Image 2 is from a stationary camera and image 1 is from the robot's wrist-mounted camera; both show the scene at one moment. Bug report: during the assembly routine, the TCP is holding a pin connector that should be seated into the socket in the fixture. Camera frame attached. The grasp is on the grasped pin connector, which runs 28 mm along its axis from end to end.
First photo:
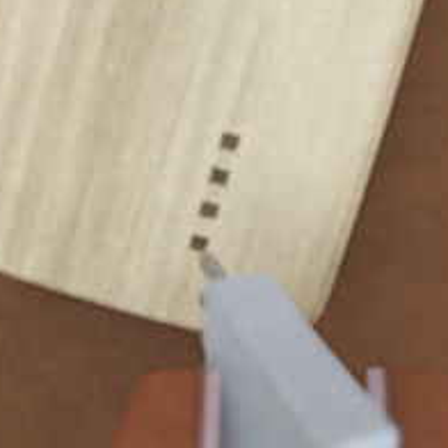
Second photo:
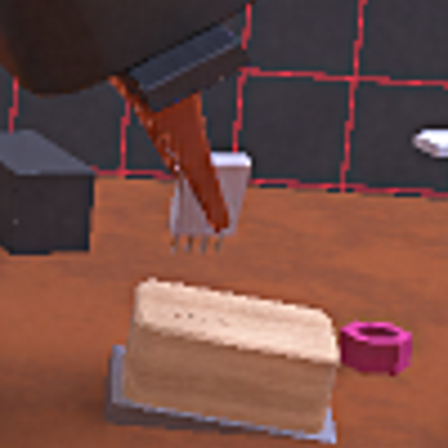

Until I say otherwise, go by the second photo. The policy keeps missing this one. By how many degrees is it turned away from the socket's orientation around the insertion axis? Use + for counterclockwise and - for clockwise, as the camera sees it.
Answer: 15.9°
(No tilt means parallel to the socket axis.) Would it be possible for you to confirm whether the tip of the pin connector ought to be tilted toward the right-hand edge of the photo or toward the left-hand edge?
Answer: It ought to be tilted toward the right-hand edge.
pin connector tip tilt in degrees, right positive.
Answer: -2.1
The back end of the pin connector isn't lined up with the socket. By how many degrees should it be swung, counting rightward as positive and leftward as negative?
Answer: -2.1°
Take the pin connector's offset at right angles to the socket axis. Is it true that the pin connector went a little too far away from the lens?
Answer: No
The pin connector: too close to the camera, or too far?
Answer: Too close
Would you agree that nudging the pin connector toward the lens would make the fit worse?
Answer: Yes
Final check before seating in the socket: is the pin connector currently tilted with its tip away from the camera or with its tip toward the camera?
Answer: It is tilted with its tip 21.5° away from the camera.
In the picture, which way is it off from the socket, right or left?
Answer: left
